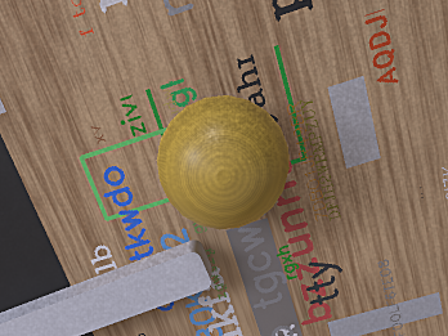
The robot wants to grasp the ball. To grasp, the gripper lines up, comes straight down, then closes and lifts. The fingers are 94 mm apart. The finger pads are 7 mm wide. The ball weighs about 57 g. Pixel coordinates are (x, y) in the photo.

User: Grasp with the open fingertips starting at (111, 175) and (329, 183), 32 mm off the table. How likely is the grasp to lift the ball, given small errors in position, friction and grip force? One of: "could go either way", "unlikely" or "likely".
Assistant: likely
